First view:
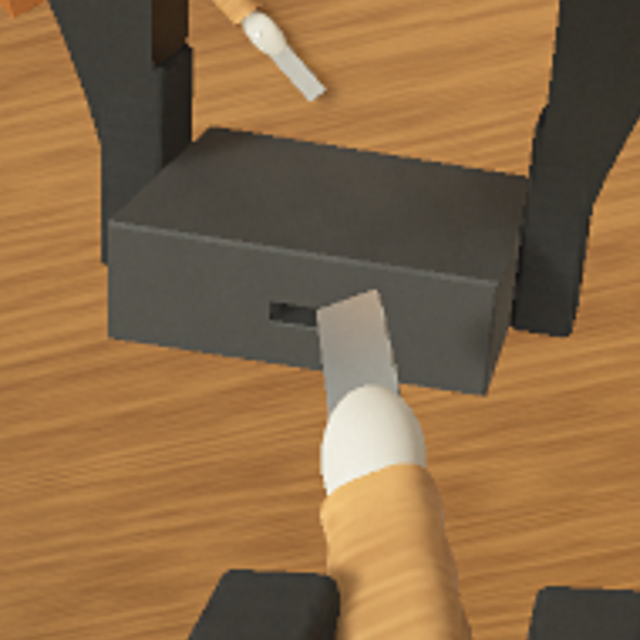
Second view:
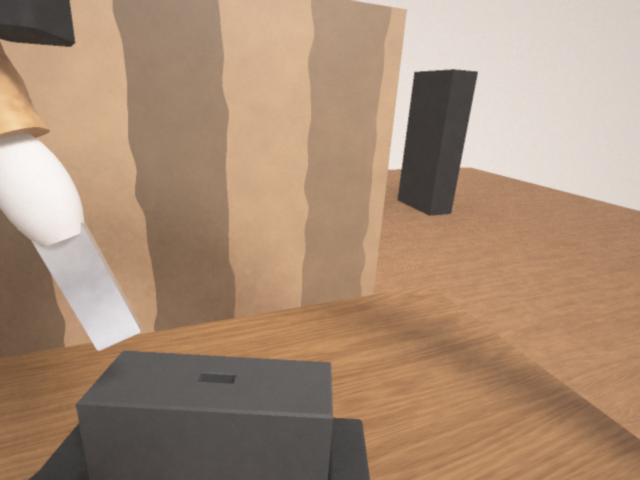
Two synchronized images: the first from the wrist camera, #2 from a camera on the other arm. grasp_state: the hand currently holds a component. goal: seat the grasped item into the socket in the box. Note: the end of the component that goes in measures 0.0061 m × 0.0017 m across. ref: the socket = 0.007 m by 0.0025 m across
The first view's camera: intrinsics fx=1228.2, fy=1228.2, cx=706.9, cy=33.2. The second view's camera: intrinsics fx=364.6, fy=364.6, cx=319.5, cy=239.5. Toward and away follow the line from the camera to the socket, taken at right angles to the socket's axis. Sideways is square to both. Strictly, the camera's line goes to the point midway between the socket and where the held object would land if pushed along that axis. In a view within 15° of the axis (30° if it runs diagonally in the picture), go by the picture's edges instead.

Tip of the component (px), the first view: [349, 305]
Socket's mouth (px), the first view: [301, 317]
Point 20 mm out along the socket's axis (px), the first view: [233, 422]
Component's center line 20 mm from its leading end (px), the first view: [370, 434]
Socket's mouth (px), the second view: [216, 377]
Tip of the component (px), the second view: [120, 339]
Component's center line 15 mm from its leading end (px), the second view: [68, 247]
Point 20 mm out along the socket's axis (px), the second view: [213, 284]
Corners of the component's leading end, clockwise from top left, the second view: [100, 346], [142, 327], [141, 332], [97, 351]
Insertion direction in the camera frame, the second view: [-0.06, 0.95, 0.31]
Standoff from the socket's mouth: 16.9 mm
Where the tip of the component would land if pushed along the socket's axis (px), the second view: [132, 429]
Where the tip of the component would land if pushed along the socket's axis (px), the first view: [394, 227]

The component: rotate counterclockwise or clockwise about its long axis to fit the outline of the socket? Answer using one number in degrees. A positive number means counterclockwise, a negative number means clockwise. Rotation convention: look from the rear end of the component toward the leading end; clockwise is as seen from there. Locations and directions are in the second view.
-21

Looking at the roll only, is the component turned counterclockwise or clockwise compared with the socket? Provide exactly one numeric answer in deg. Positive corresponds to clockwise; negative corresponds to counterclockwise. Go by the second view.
-21

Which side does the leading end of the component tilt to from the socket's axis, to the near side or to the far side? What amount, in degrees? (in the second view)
Near side, 10°

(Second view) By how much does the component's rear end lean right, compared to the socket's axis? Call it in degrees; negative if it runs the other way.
-20

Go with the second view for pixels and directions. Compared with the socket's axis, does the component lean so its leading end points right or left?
Right

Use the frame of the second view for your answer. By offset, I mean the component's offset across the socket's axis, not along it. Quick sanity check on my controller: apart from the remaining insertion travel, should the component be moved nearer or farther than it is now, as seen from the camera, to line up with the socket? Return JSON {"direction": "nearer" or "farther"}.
{"direction": "farther"}

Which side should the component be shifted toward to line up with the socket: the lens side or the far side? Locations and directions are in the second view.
the far side

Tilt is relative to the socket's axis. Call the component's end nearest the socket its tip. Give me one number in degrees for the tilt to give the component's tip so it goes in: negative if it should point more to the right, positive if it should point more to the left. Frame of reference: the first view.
-20°

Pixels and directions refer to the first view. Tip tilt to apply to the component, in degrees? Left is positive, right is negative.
-20°
